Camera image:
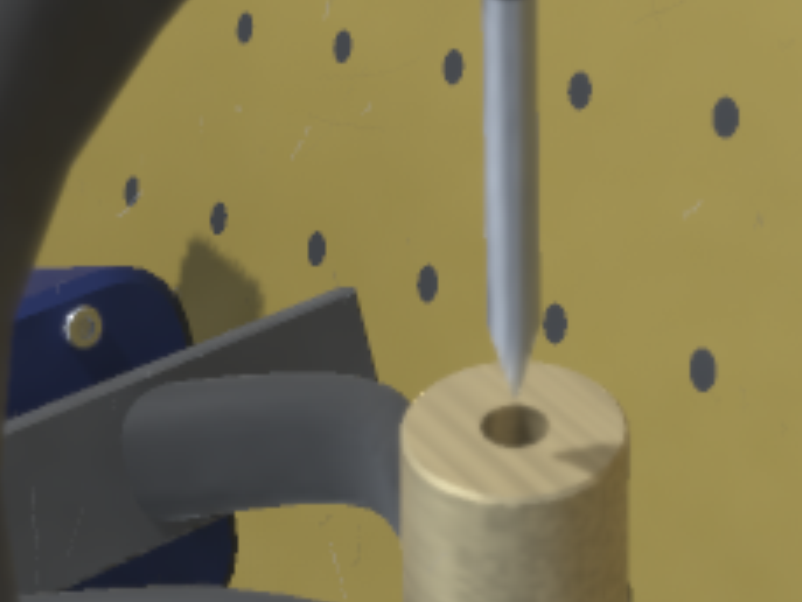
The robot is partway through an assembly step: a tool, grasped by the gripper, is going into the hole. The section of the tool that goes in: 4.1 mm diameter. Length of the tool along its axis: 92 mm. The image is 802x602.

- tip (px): (515,394)
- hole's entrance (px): (515,426)
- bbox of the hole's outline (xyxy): [480, 404, 549, 447]
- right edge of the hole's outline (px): (549,425)
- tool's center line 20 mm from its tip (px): (511,153)
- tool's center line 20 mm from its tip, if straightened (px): (514,153)
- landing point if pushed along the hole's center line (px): (515,451)

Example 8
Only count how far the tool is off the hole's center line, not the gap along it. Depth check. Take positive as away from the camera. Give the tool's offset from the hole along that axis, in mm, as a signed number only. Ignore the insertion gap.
-3.2
